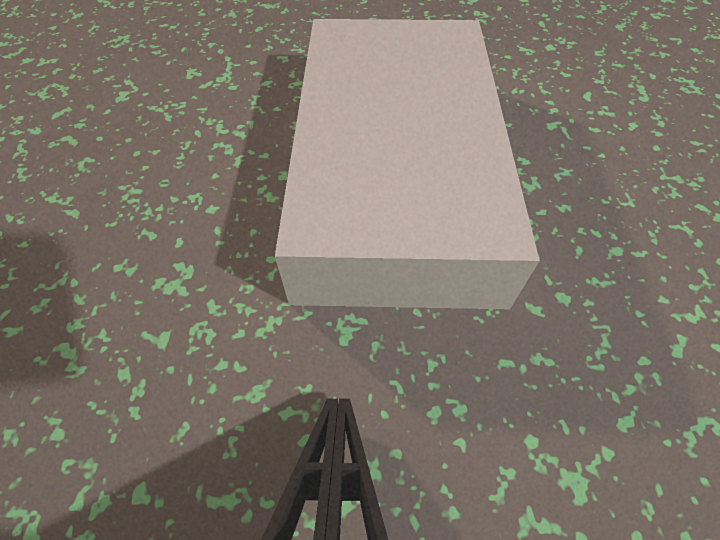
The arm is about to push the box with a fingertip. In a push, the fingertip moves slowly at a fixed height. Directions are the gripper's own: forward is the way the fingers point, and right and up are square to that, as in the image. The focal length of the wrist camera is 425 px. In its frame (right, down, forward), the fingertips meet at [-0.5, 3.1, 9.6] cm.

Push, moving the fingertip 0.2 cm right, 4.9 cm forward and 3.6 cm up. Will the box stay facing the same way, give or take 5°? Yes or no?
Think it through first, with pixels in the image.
The push goes from [338, 408] to [351, 206].
In the image, it goes mostly up.
The center of mass is at [397, 142]. Projected to the push's height, it's at [395, 159].
The push's line passes left of the center of mass.
Pushing up, left of the center of mass, turns it clockwise.
Answer: No
